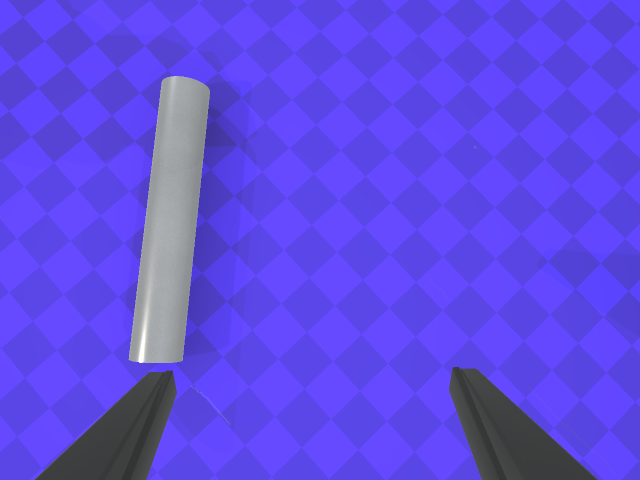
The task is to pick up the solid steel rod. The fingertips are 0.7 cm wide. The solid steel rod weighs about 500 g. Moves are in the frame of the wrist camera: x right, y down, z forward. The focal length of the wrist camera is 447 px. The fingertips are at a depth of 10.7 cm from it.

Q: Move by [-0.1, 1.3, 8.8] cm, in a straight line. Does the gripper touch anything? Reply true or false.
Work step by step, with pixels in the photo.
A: Path of the gripper's tip: [313, 379] to [313, 346]
Height above the table: 12.2 cm to 3.4 cm
Nothing is in the way.
Answer: false
